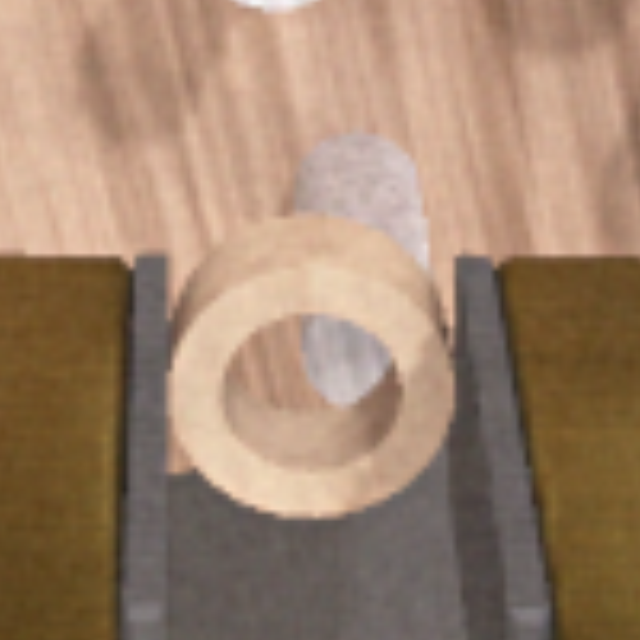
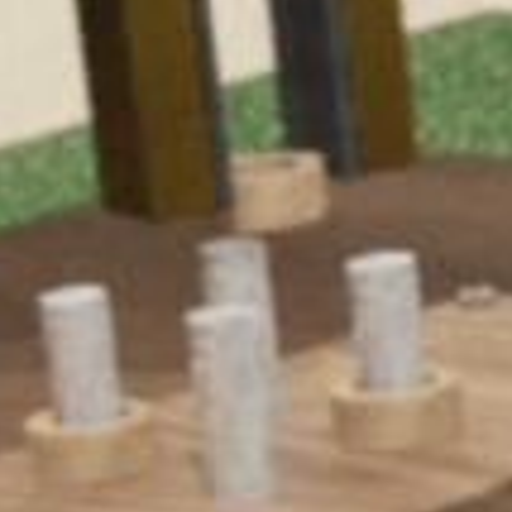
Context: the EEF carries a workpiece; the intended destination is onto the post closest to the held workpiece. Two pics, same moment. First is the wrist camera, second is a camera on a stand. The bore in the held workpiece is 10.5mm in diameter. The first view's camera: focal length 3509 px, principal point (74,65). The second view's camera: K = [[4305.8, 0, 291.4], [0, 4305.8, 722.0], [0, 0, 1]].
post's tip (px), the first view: (371,353)
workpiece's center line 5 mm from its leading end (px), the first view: (310,377)
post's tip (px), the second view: (231,245)
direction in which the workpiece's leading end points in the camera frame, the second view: [0.12, 0.94, 0.31]
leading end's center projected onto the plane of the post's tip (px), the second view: (268,241)
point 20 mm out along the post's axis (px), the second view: (212,94)
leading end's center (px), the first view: (308,336)
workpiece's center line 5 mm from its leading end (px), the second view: (261,181)
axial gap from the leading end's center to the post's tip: 3.0 mm
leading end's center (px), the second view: (265,219)
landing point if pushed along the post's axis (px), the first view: (306,313)
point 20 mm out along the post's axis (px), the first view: (388,524)
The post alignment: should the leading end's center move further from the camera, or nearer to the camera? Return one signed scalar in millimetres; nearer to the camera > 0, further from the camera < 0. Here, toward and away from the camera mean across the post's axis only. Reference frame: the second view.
-0.4
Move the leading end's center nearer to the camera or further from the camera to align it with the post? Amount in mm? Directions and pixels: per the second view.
further, 0.4 mm
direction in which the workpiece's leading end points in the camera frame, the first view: [0.03, -0.40, 0.91]
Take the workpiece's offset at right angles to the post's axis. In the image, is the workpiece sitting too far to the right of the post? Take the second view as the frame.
Yes
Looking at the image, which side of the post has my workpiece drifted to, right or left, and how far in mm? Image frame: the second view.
Right, 4.8 mm
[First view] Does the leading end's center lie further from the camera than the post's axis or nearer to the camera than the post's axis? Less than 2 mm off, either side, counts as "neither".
nearer
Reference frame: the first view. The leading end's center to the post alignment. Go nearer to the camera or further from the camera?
further
